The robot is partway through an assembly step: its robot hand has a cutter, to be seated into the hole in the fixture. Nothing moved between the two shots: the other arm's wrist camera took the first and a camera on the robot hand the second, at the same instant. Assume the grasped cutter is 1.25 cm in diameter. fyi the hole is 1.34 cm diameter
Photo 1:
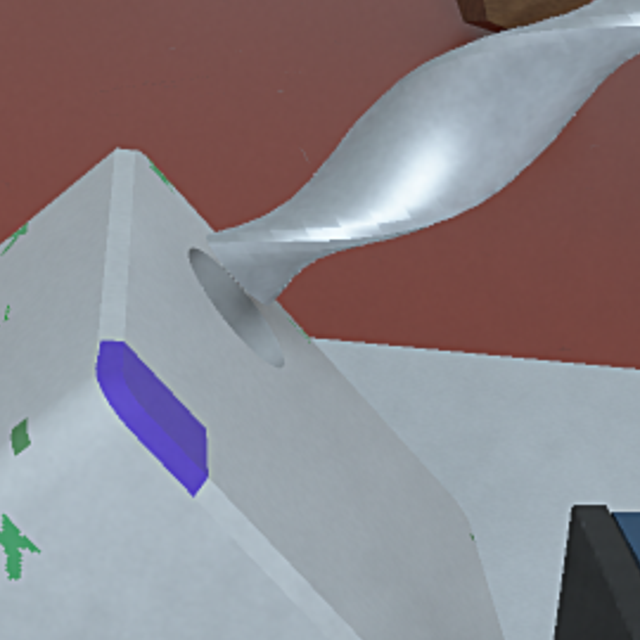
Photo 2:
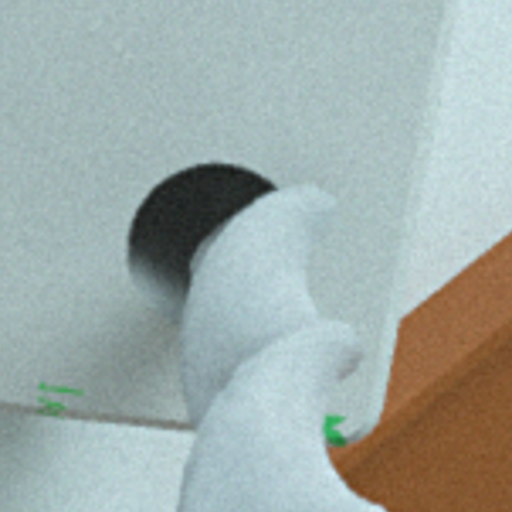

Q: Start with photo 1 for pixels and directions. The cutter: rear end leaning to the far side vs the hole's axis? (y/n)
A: yes
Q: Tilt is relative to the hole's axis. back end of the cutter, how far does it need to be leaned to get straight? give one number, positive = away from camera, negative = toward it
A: -2°
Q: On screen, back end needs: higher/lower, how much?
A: Higher, 5°
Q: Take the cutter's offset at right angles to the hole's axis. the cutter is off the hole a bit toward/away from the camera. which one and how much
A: toward, 2.9 mm
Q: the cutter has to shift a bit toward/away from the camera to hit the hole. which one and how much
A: away, 2.9 mm
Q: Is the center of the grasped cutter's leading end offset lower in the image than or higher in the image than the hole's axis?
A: higher
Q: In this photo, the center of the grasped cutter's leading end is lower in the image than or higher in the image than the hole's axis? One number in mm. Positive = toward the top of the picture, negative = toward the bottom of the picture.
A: +2.4
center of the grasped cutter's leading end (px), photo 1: [239, 270]
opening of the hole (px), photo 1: [236, 307]
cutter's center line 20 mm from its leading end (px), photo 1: [436, 143]
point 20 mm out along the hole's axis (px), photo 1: [417, 168]
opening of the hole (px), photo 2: [213, 249]
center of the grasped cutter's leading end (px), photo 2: [263, 239]
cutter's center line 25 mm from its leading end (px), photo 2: [271, 347]
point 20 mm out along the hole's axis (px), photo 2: [241, 336]
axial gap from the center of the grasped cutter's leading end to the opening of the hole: 2.9 mm
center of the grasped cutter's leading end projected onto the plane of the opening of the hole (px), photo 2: [259, 228]
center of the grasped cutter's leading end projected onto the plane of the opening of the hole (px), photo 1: [214, 290]
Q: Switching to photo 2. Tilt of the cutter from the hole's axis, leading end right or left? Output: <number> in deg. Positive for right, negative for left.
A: +5
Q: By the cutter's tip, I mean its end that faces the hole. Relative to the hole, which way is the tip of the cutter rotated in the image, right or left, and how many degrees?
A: Right, 5 degrees
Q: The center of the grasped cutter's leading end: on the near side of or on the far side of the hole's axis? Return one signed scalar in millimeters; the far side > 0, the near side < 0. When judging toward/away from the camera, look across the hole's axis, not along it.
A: -0.3
